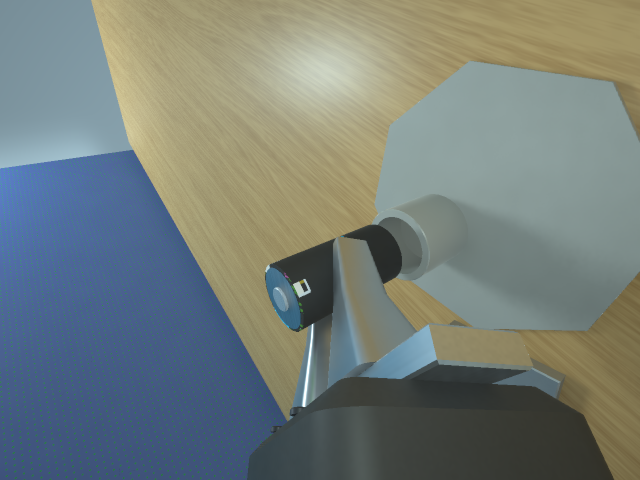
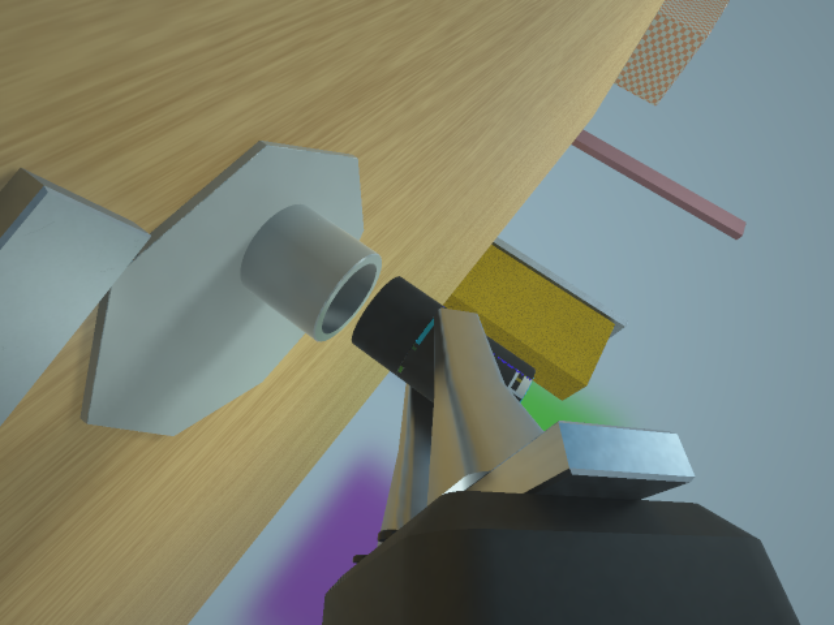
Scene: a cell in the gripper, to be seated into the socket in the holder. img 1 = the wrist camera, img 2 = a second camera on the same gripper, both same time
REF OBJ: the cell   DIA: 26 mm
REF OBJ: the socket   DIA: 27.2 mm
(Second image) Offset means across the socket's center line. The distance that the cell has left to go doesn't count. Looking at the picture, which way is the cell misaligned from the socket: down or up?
Up
